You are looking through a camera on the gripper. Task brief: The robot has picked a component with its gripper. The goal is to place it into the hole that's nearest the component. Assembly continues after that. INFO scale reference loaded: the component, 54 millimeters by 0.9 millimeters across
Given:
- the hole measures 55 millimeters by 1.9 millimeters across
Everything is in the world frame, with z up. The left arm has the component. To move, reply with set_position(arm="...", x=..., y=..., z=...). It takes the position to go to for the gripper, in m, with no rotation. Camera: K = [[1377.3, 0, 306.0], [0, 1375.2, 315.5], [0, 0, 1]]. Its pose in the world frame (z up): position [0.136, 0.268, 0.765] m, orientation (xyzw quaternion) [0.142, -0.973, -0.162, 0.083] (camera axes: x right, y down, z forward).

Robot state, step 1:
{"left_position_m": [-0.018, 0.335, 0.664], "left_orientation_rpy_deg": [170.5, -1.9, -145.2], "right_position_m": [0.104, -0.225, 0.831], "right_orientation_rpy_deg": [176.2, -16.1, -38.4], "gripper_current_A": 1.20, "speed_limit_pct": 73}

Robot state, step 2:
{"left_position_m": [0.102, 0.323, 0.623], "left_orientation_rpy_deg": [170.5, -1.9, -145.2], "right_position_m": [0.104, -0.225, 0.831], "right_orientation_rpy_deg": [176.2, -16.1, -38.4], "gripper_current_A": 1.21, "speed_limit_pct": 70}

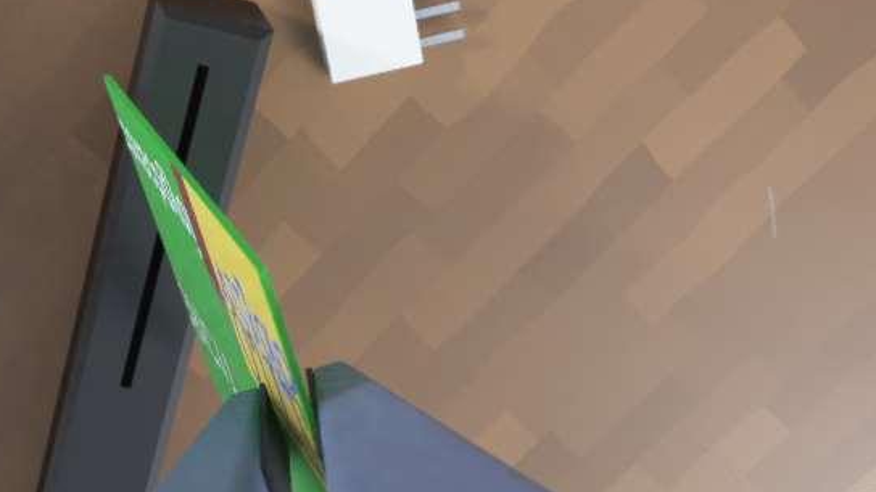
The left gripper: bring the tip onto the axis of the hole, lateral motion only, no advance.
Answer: set_position(arm="left", x=0.102, y=0.324, z=0.623)
